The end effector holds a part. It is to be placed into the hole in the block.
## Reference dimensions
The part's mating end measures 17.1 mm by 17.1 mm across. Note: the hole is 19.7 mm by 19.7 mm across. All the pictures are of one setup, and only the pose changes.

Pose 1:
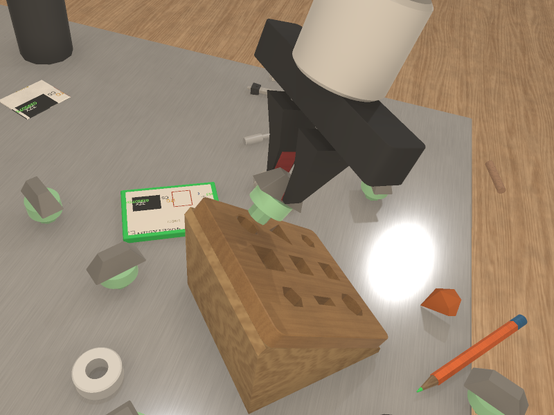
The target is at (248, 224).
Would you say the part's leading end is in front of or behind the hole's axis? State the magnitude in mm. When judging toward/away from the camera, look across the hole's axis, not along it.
Behind, 1.9 mm
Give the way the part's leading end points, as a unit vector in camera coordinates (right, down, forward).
[-0.65, 0.71, 0.27]
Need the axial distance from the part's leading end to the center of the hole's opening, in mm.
8.6 mm

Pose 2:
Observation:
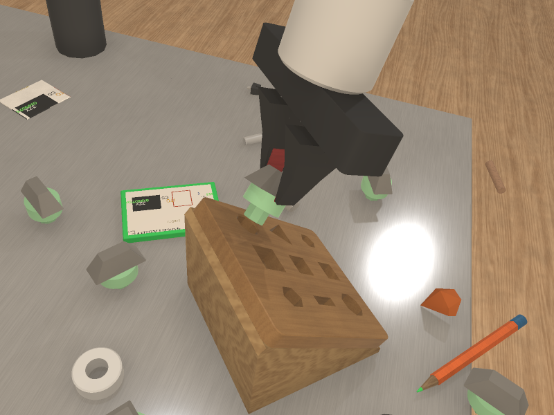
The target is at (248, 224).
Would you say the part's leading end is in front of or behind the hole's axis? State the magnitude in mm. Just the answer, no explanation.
In front, 2.9 mm
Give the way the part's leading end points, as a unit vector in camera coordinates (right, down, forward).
[-0.52, 0.85, 0.06]
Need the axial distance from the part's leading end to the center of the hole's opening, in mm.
6.8 mm

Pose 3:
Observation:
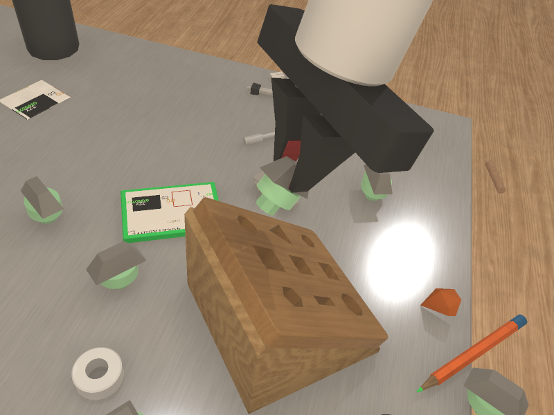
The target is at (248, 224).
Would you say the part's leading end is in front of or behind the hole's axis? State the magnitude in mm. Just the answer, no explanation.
In front, 1.6 mm
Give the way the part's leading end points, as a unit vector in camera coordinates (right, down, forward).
[-0.61, 0.76, 0.22]
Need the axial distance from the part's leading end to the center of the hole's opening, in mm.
19.9 mm

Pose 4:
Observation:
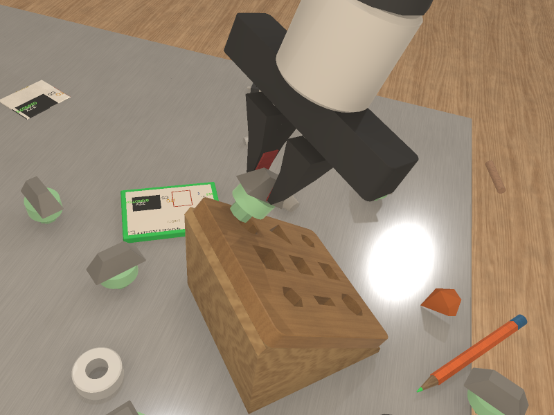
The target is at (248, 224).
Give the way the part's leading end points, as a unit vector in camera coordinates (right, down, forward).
[-0.69, 0.66, 0.29]
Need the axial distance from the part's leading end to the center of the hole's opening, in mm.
1.7 mm

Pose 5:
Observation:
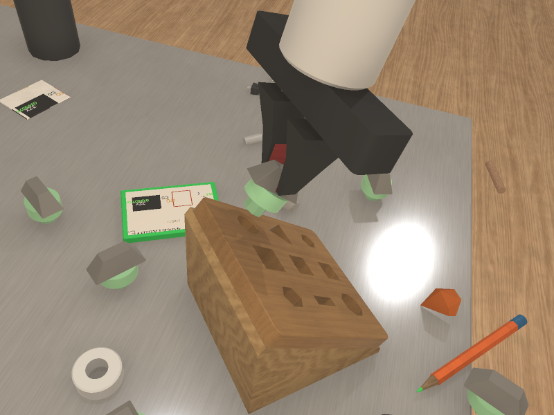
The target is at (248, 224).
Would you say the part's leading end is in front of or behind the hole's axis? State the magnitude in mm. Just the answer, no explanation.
Behind, 4.4 mm
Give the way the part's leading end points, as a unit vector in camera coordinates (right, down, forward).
[-0.63, 0.71, 0.32]
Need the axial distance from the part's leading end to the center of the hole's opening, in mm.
10.3 mm

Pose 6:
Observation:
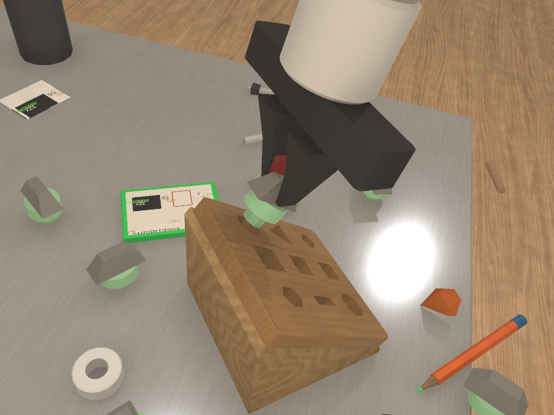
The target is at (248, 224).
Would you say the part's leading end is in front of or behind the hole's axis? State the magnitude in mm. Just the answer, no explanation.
0.0 mm
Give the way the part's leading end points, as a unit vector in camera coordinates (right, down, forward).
[-0.63, 0.70, 0.33]
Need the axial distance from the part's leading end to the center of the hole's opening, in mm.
4.9 mm

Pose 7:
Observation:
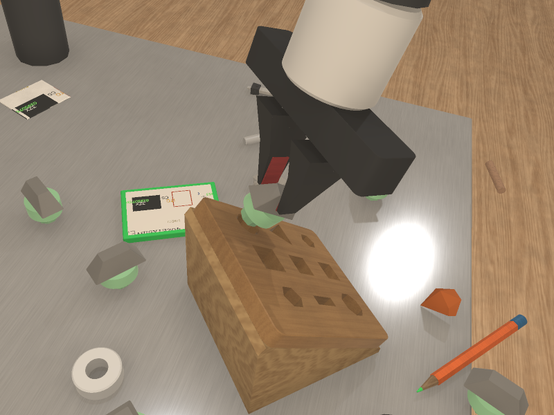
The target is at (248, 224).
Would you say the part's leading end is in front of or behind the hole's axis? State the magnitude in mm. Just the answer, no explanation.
Behind, 4.8 mm
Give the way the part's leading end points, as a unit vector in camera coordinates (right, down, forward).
[-0.73, 0.43, 0.53]
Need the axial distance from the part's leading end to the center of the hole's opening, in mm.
3.1 mm

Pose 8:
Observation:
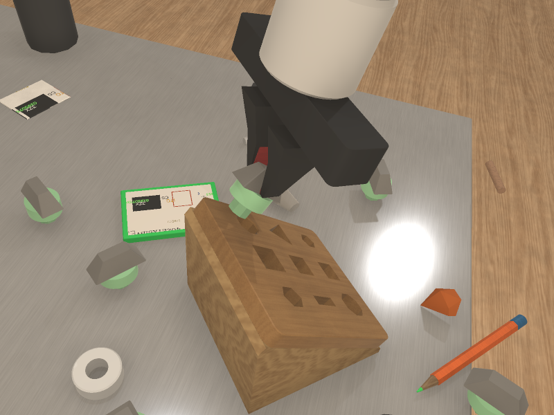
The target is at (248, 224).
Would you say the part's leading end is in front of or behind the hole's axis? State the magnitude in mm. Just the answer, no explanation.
Behind, 3.0 mm
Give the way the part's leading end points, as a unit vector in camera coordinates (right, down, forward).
[-0.63, 0.74, 0.24]
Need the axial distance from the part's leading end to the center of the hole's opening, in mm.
0.9 mm
